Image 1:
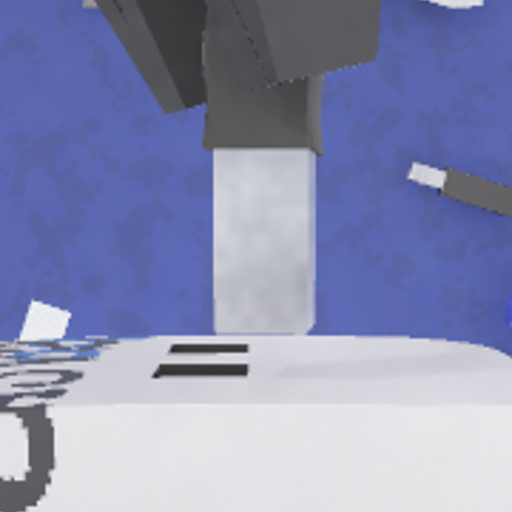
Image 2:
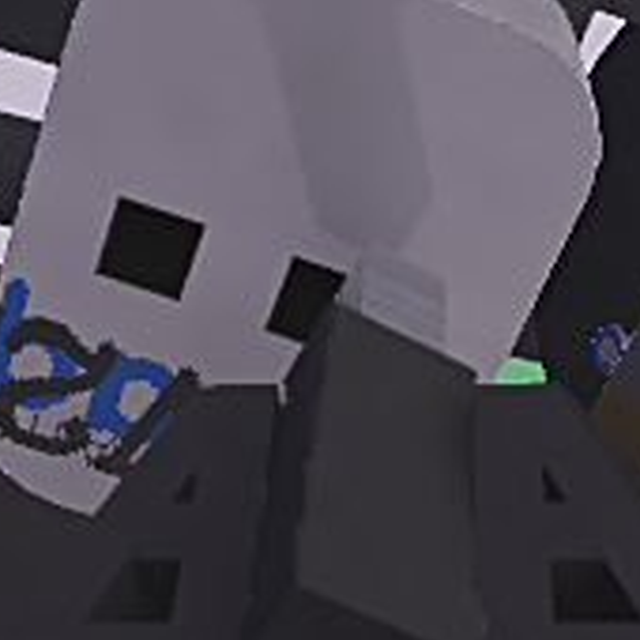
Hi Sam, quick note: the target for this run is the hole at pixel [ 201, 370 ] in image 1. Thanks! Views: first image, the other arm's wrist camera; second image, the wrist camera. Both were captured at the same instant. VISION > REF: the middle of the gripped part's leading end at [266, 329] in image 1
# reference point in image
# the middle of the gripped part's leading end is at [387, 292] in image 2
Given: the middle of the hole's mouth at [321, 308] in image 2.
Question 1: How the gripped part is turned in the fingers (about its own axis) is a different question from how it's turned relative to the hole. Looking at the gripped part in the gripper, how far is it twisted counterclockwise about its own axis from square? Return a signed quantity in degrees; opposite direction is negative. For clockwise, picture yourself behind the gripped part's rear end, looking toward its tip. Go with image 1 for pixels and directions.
-29
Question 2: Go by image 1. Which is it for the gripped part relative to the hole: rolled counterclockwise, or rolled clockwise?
clockwise
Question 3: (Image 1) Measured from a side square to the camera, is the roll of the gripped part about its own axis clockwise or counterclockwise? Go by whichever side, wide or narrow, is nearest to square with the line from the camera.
clockwise
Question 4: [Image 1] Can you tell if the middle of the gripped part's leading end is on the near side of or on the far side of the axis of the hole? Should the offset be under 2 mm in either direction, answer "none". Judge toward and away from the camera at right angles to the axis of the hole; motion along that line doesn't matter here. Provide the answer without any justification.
near side
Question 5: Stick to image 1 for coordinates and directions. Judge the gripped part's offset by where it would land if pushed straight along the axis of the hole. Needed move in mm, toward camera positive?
-3.0 mm
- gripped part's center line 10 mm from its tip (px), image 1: [266, 155]
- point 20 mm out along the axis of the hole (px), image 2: [290, 492]
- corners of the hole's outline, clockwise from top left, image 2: [294, 257], [377, 286], [346, 358], [265, 330]
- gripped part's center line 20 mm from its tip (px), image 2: [371, 482]
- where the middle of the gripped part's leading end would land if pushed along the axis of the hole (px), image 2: [388, 272]
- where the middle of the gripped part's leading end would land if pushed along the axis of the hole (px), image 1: [266, 377]
